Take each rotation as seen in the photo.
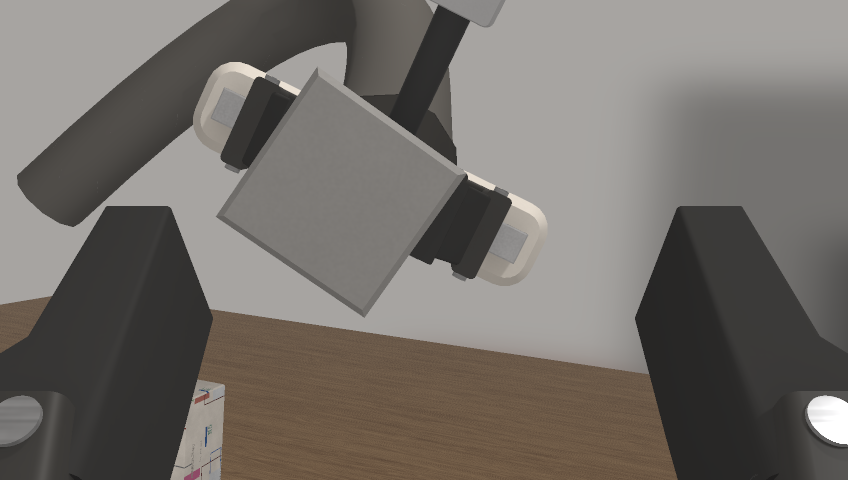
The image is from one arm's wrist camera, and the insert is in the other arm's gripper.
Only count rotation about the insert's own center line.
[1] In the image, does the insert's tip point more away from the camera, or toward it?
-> toward
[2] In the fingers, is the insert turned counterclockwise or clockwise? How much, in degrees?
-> clockwise, 9°
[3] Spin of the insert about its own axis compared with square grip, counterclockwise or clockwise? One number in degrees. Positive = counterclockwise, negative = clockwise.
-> -9
